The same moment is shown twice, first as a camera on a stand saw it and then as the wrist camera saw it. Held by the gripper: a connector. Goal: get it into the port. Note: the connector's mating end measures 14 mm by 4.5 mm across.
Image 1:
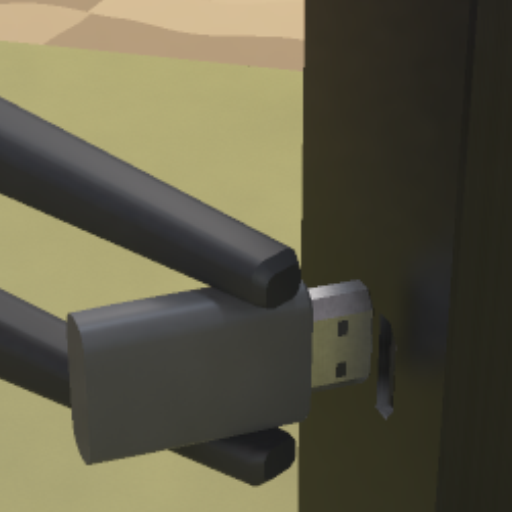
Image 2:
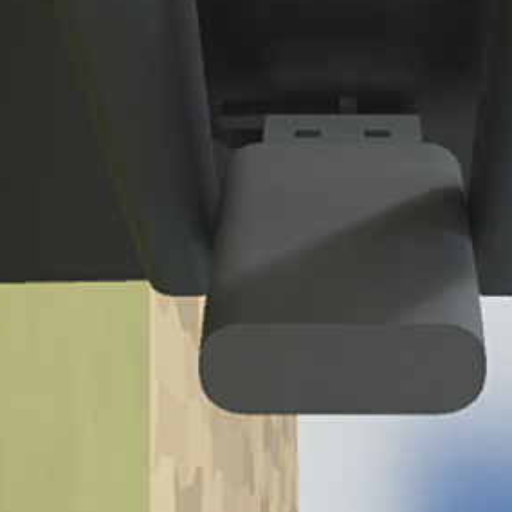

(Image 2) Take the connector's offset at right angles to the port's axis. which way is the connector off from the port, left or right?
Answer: right
